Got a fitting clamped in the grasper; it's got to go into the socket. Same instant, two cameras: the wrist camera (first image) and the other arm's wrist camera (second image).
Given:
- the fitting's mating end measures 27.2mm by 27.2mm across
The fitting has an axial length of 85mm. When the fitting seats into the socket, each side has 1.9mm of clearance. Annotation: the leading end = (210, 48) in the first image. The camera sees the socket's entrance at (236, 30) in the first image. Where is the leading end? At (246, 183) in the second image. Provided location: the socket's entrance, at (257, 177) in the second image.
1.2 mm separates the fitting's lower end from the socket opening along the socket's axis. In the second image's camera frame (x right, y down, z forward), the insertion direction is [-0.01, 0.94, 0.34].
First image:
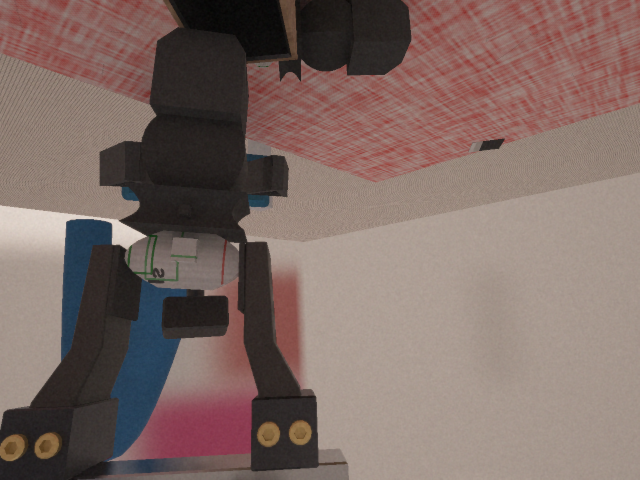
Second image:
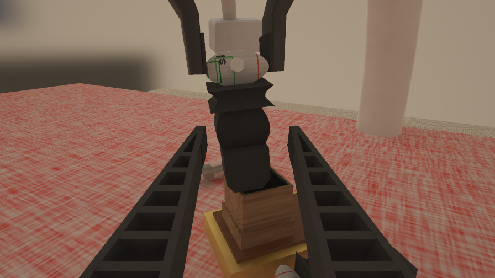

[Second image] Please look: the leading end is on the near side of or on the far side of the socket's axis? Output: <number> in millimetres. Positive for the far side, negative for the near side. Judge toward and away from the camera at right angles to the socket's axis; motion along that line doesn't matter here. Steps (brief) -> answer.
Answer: The second image: leading end at (246, 183), socket at (257, 177)
The first image: leading end at (210, 48), socket at (236, 30)
Let g be the gap along the axis, d the offset away from the second image's camera, and s the offset to the right in the second image
s ≈ -7.7 mm
In the second image it looks -3.8 mm out along the axis: 0.88 g + 0.47 d + 0.01 s = -3.8
In the first image it looks 6.5 mm out along the axis: 0.79 g - 0.61 d + 0.09 s = 6.5
Solving: g = 1.2 mm, d = -10.2 mm
Answer: -10.2
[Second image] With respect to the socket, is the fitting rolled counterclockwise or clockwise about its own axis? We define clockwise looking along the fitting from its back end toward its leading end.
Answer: Clockwise
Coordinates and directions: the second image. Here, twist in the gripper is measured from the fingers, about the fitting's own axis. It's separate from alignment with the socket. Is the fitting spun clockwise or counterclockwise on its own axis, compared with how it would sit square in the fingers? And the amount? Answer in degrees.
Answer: Clockwise, 5°
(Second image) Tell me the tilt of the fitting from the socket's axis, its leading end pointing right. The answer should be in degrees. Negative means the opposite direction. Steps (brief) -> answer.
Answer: Leading end at (246, 183)
50 mm back along its center line: (239, 111)
If it were straight, that would be at (246, 110)
The difference has a component of 7.0 px left
At about 1.66 px/mm, that's 7.0 / 1.66 = 4.2 mm
Its back end leans asin(4.2 / 50) = 5° that way, so its leading end points right
Answer: 5
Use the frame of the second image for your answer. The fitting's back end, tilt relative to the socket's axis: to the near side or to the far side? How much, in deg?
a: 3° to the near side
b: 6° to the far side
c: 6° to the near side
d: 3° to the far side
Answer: a
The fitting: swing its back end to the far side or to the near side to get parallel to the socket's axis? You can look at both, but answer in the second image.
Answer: Far side
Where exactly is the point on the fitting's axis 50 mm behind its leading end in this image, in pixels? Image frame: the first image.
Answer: (196, 184)
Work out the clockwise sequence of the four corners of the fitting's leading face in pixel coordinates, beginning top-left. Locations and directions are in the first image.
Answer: (177, 27), (234, 35), (238, 67), (188, 60)
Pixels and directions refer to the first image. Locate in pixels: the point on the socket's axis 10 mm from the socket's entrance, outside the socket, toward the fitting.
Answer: (236, 57)
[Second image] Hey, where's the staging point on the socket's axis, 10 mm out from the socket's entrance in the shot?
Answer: (257, 164)
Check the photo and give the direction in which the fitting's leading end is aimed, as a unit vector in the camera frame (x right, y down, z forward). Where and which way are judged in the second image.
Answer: [0.07, 0.92, 0.38]
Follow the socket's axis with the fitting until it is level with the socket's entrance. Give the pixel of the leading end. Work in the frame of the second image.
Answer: (246, 184)
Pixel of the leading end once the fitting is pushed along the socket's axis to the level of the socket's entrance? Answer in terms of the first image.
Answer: (210, 45)
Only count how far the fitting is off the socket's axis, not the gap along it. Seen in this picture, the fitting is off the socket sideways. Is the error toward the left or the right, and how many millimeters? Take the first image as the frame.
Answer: Toward the left, 8.8 mm
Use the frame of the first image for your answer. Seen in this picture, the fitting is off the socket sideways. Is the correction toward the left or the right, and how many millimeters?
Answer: Toward the right, 8.8 mm
